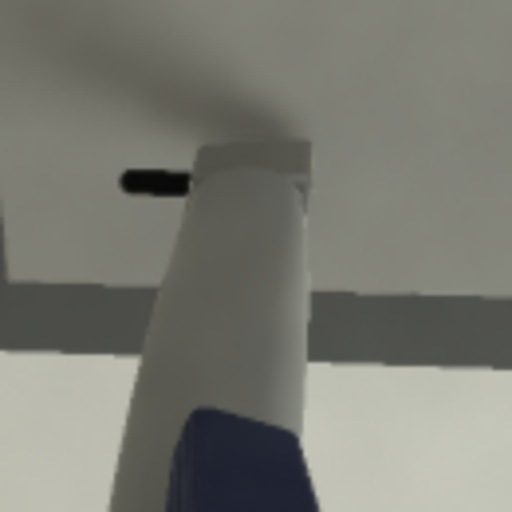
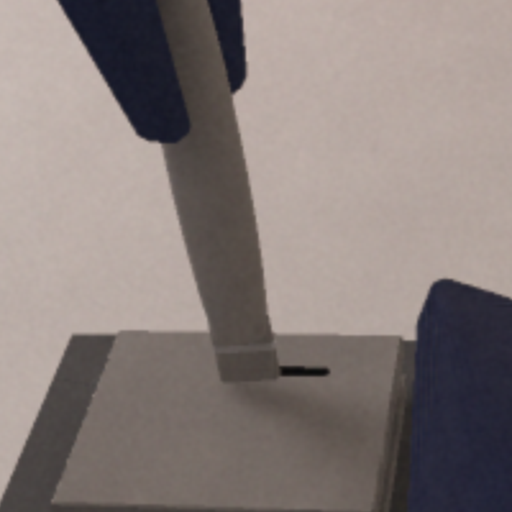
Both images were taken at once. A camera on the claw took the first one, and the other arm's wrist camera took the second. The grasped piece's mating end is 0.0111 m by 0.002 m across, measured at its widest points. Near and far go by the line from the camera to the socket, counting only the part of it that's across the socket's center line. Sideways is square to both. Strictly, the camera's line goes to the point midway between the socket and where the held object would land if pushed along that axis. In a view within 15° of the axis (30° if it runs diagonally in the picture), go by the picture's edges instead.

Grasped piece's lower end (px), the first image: (255,150)
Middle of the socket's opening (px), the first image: (180,183)
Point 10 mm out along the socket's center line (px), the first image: (159,232)
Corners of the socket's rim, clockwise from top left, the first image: (121,171), (238,173), (239,196), (123,193)
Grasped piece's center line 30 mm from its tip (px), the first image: (227,339)
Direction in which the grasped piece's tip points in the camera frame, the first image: [0.07, -0.45, 0.89]
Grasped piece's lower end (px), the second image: (250,378)
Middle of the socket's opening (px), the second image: (298,371)
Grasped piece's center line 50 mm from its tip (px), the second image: (198,129)
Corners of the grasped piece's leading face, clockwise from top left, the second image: (223,377), (279,373), (278,379), (221,383)
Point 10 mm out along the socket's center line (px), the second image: (292,328)
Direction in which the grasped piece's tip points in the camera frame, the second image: [0.12, 0.86, 0.49]
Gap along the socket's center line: 2.0 mm
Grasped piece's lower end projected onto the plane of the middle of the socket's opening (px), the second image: (251,386)
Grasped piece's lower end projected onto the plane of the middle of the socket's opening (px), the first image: (259,141)

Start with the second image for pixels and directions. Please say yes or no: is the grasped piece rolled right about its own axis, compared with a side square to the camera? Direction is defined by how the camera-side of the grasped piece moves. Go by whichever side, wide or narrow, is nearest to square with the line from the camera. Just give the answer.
No

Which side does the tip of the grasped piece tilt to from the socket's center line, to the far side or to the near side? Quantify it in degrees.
Near side, 6°

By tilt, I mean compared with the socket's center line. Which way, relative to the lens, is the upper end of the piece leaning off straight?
Away from the lens

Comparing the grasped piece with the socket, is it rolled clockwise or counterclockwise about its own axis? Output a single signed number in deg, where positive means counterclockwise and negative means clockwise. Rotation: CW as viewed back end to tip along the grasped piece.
+2

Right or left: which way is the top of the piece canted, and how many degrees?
Left, 3 degrees

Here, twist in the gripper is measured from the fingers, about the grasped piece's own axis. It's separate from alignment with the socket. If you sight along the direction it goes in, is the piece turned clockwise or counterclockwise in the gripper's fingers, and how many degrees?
Counterclockwise, 25 degrees

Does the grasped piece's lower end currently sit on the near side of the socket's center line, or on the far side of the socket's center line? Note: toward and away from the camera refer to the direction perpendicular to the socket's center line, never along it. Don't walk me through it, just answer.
Near side

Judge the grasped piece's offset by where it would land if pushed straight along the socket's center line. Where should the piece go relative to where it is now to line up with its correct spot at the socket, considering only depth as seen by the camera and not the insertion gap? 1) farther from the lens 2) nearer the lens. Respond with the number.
1
